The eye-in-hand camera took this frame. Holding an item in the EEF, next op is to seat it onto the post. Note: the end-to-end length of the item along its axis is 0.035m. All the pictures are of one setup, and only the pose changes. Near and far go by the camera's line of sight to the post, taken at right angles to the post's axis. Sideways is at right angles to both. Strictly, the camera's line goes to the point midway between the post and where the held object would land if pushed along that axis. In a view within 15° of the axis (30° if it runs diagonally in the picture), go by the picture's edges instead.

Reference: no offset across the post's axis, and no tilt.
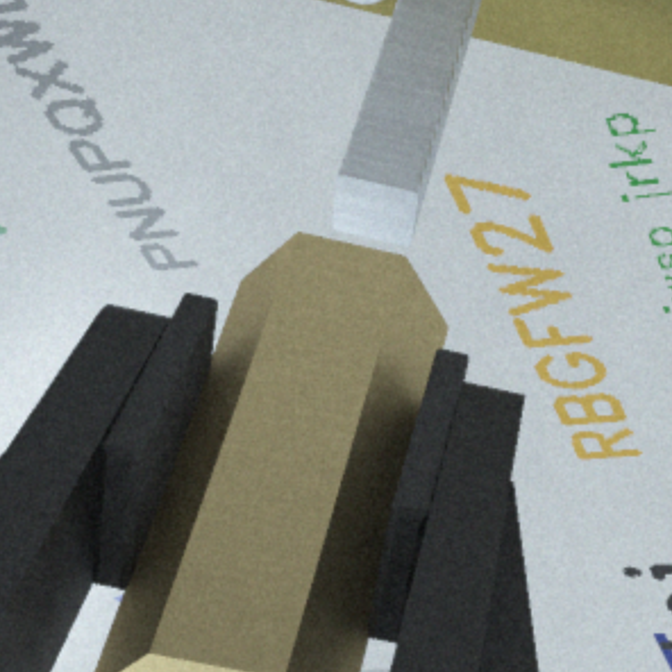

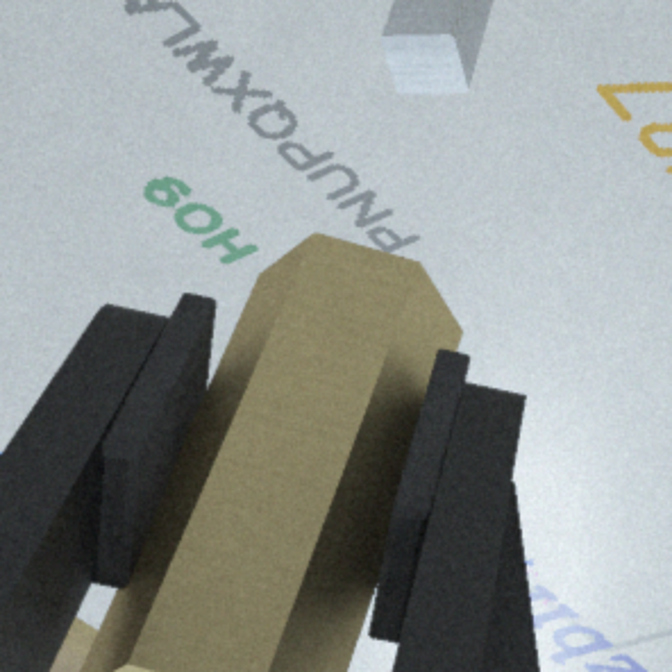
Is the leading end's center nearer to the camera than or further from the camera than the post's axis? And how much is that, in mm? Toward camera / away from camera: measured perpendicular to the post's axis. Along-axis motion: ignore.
1.1 mm further
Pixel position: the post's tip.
(424, 65)
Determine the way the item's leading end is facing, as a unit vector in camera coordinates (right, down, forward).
[0.17, -0.78, 0.61]
